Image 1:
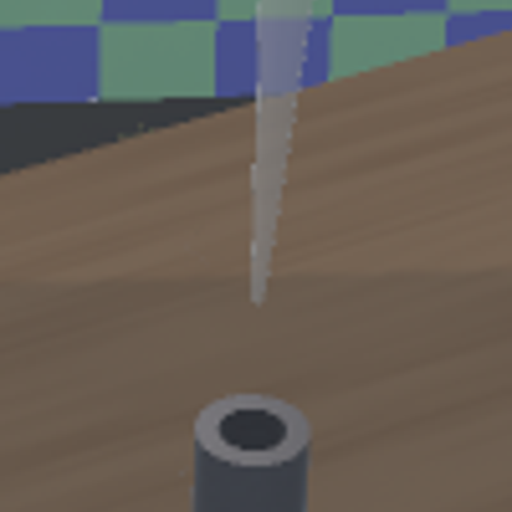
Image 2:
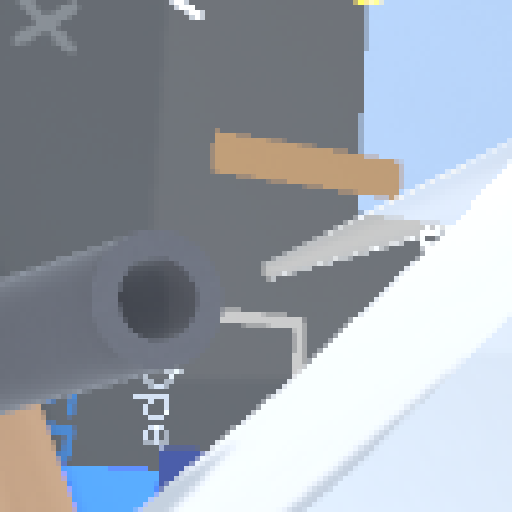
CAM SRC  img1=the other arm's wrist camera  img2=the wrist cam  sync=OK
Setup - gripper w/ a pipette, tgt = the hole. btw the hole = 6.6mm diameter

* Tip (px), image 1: (257, 299)
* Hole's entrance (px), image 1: (252, 429)
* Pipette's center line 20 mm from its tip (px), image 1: (274, 122)
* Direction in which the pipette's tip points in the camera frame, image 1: [-0.03, 0.85, 0.53]
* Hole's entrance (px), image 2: (158, 299)
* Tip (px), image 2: (270, 270)
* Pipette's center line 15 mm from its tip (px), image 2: (379, 228)
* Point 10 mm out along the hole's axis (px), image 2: (221, 279)
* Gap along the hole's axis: 16.1 mm
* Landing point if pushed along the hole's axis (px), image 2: (166, 302)
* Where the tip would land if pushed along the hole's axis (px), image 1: (251, 434)

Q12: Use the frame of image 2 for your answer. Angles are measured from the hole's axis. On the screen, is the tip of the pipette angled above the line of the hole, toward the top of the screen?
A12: No

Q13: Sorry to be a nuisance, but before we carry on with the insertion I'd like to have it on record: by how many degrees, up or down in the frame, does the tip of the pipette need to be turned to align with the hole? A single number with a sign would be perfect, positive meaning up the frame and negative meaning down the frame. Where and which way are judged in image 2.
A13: +2°

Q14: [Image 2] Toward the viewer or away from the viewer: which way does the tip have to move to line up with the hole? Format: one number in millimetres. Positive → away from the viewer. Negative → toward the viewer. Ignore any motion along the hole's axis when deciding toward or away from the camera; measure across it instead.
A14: -0.6
